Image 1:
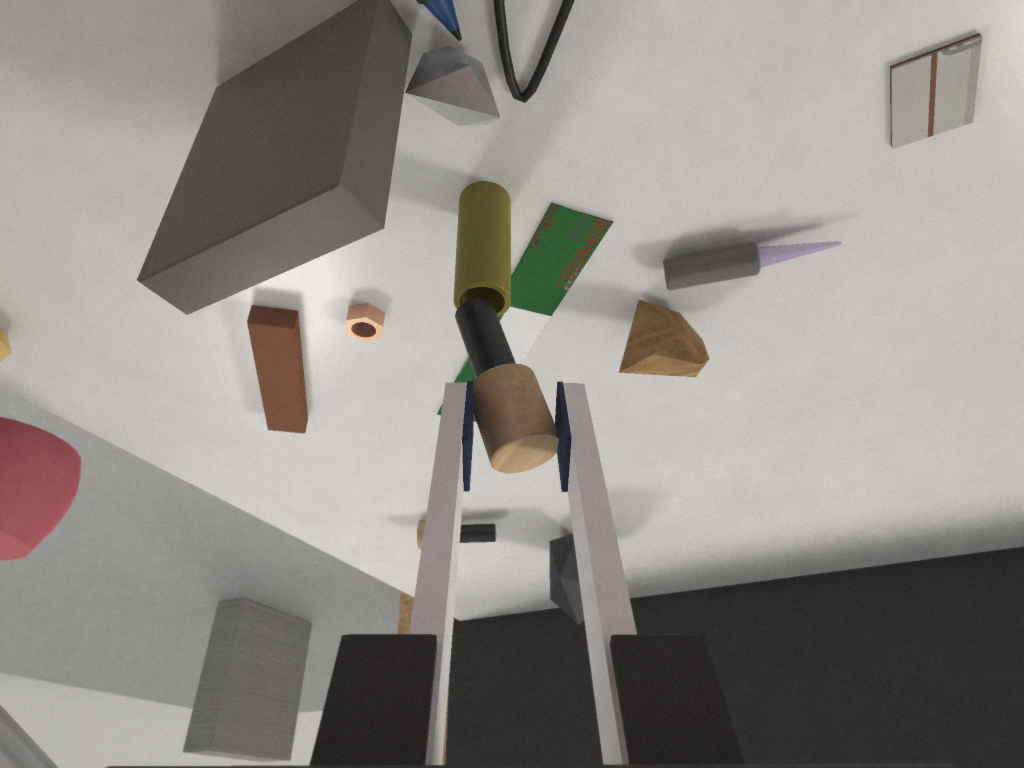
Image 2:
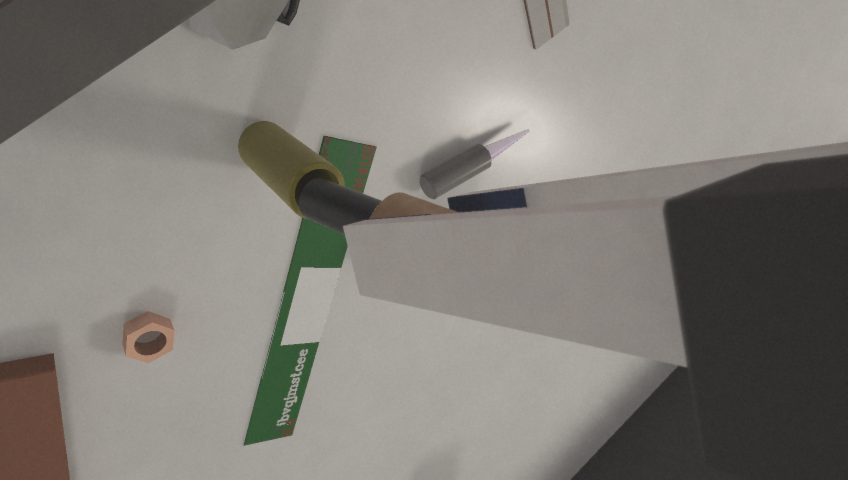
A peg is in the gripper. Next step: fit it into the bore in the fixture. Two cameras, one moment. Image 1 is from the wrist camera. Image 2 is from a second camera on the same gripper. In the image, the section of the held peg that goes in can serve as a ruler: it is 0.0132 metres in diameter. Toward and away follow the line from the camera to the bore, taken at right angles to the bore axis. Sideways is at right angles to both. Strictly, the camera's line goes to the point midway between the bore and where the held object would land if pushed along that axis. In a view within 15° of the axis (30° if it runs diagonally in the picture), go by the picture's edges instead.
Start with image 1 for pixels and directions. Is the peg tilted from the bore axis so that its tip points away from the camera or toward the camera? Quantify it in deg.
Away, 1°
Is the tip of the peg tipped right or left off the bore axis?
Left
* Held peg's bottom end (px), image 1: (473, 310)
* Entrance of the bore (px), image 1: (482, 302)
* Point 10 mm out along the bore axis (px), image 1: (481, 325)
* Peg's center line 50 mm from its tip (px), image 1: (520, 436)
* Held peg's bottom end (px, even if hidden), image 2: (314, 198)
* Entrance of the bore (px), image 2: (317, 191)
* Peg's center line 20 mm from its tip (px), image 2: (361, 217)
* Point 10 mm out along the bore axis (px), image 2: (331, 203)
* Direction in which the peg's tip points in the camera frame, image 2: [-0.79, -0.32, 0.53]
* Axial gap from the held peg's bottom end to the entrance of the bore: 3.4 mm
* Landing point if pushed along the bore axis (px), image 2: (309, 194)
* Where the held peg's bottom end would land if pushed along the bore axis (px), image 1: (474, 302)
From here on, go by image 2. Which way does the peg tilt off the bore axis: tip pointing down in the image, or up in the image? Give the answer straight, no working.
Down
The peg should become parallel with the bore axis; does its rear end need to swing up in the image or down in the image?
Down
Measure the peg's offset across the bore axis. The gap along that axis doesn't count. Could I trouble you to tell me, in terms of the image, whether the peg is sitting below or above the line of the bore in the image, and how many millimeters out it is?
Below, 2.2 mm
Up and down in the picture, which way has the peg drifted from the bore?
Down
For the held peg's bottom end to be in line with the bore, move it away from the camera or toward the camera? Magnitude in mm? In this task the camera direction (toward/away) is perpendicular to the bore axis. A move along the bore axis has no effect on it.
Away, 1.6 mm
